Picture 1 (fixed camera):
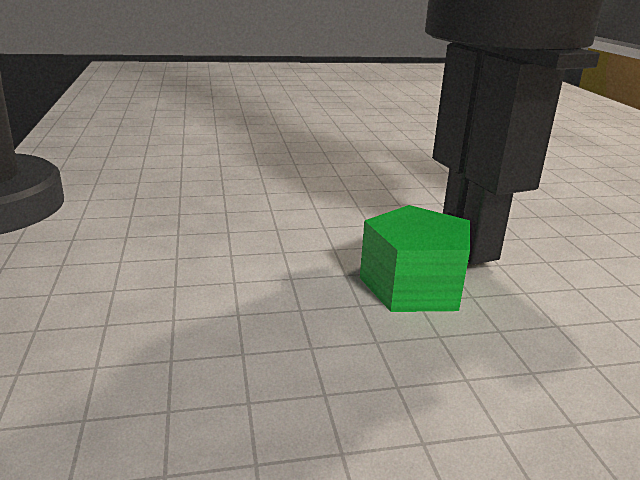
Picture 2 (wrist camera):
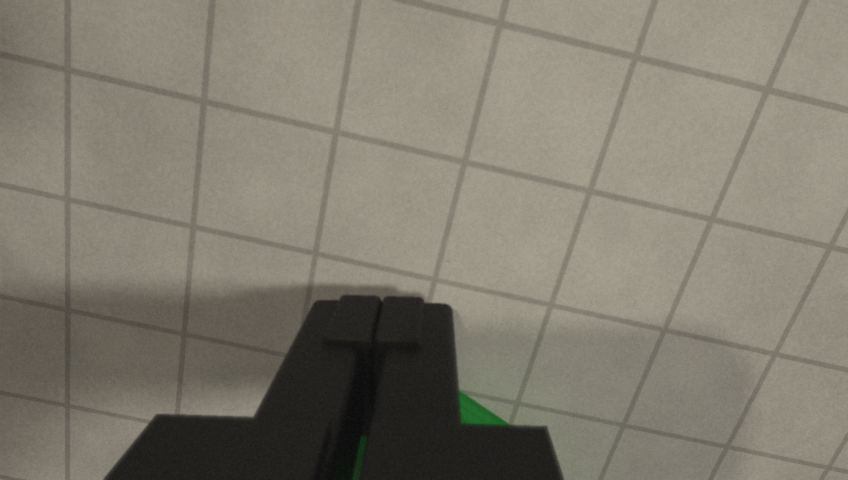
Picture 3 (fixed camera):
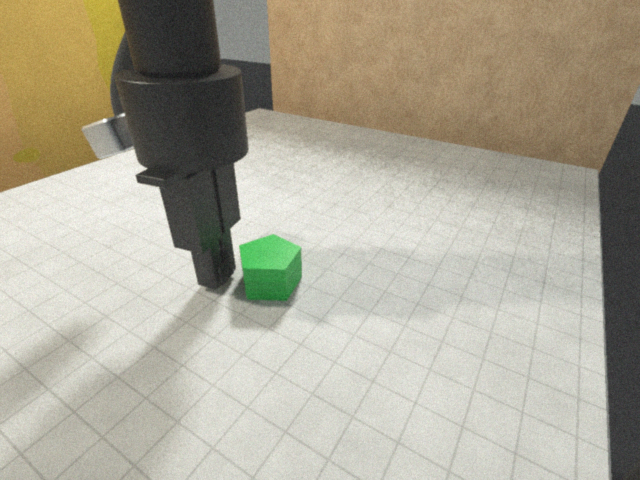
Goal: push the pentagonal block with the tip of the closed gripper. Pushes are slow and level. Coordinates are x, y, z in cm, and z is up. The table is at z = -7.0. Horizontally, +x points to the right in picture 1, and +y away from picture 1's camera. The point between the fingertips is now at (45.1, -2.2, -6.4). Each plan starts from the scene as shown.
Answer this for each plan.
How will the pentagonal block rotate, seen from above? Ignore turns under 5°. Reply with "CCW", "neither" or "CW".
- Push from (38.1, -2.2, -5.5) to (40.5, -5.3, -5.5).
CCW
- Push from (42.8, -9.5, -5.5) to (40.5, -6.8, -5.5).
CW
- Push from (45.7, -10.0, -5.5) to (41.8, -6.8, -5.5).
CW
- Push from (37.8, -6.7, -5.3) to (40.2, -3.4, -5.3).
CW
